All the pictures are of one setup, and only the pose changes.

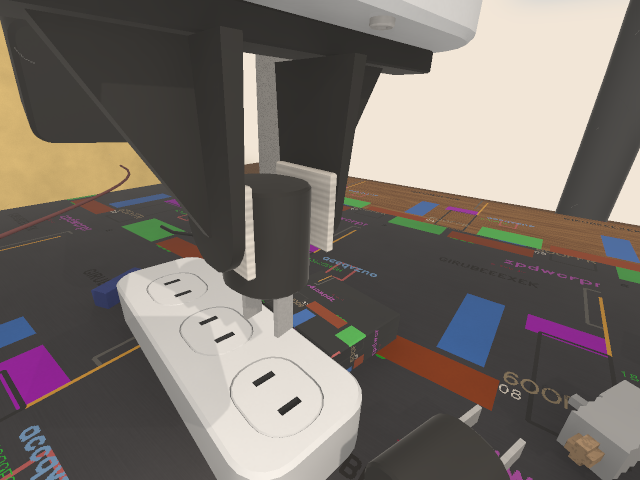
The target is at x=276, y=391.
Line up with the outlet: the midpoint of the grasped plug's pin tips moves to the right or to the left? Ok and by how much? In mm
right, 2.0 mm

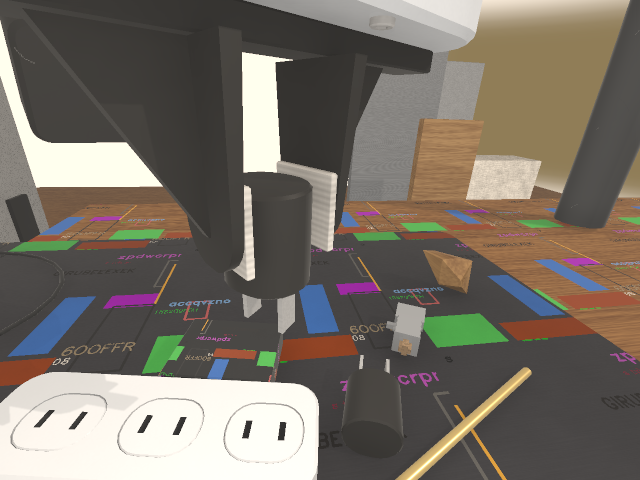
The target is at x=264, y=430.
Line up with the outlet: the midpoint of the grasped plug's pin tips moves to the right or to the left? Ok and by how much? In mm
left, 2.8 mm

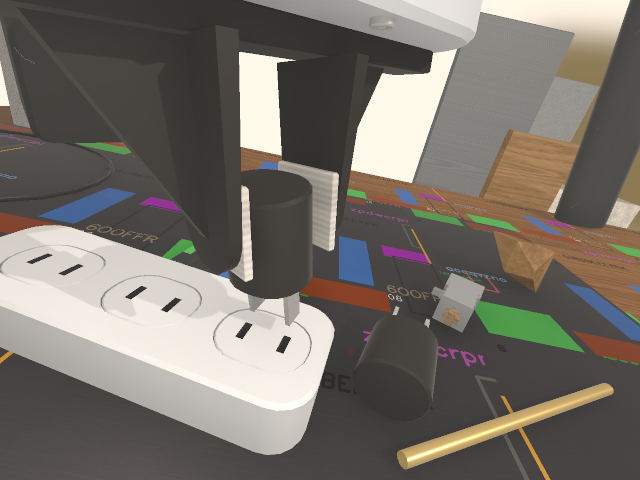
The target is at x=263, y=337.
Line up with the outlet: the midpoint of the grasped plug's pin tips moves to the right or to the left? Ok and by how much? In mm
left, 2.1 mm

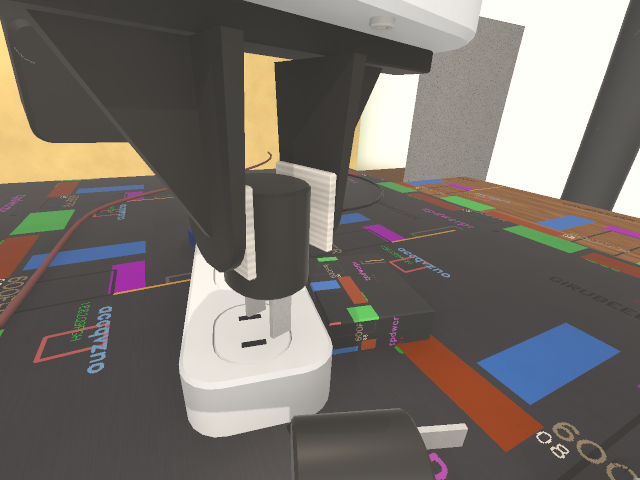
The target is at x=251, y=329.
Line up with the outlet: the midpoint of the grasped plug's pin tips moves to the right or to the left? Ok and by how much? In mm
left, 4.9 mm

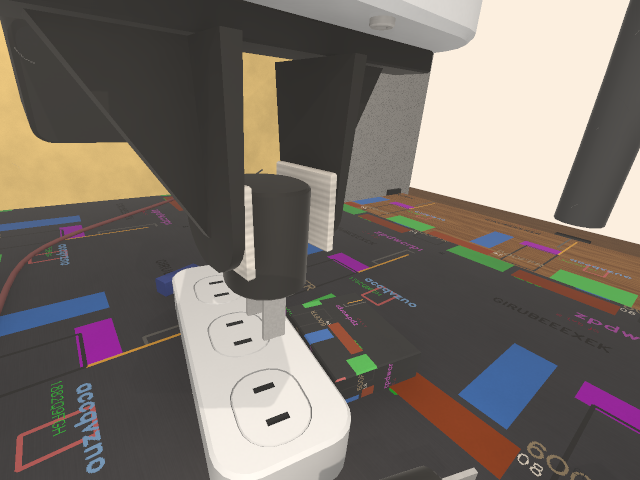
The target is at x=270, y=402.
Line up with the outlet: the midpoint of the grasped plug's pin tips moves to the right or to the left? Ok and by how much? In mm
right, 2.0 mm

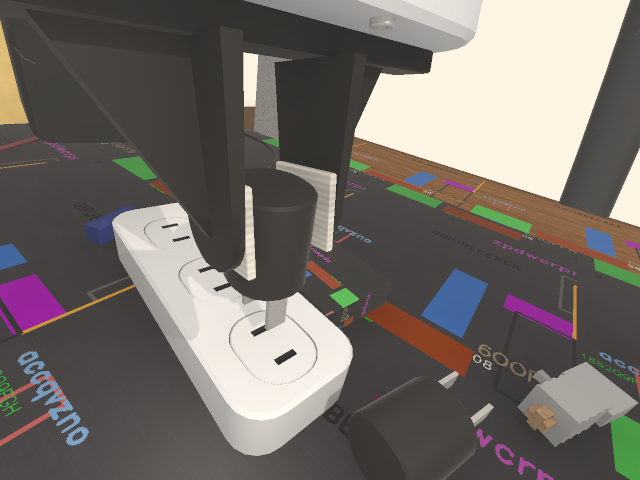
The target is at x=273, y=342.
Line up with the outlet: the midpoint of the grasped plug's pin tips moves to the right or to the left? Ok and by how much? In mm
right, 4.2 mm

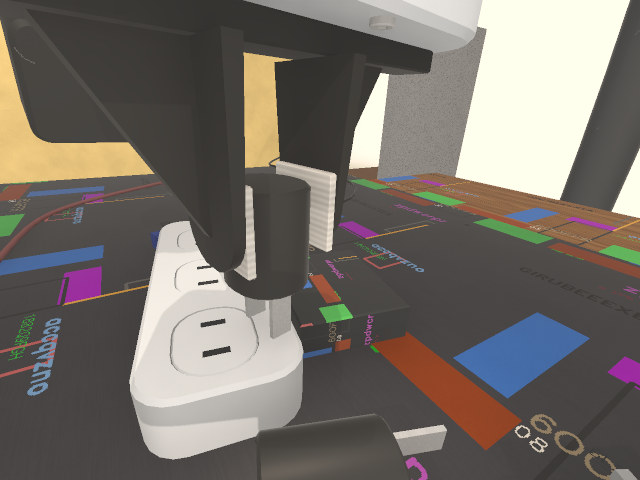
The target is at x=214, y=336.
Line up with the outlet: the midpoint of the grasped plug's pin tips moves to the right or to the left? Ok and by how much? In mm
left, 15.2 mm
